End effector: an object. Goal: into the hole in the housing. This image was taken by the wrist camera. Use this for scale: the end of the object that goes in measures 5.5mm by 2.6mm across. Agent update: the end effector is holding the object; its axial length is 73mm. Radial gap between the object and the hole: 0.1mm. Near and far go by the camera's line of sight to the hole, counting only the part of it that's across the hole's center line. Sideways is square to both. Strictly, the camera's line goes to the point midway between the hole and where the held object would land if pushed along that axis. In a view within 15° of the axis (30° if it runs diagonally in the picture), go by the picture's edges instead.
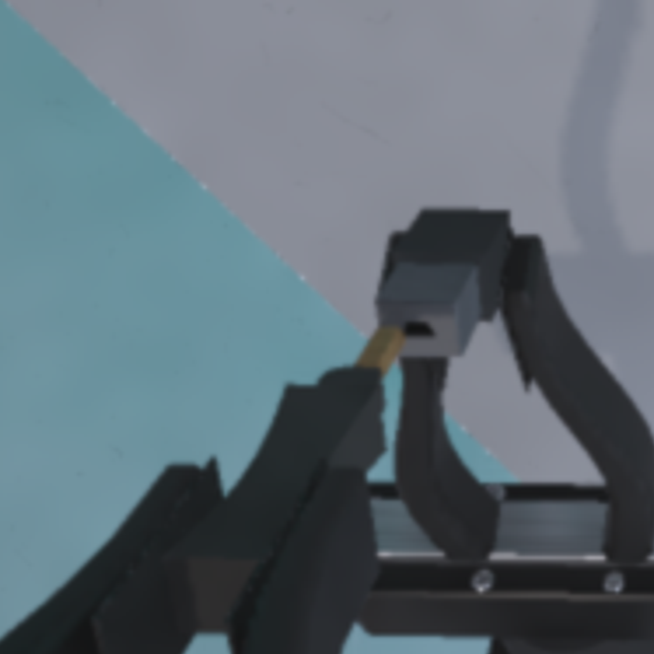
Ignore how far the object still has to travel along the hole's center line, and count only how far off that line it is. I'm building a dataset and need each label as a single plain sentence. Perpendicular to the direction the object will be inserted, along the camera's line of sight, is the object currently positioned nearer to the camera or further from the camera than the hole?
It is positioned further from the camera.
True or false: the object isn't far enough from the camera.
False
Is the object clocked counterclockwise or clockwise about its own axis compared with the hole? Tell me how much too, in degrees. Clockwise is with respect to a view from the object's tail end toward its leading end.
Can't tell exactly from this view: somewhere between 20° clockwise and 9° counterclockwise. I'd look again from closer, or from another side.
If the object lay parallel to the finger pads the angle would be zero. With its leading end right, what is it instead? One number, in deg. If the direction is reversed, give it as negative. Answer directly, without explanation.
0
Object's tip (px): (389, 333)
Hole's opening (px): (417, 329)
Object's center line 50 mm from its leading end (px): (289, 495)
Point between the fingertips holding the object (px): (279, 513)
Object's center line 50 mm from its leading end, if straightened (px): (289, 495)
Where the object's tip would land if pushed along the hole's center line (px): (391, 330)
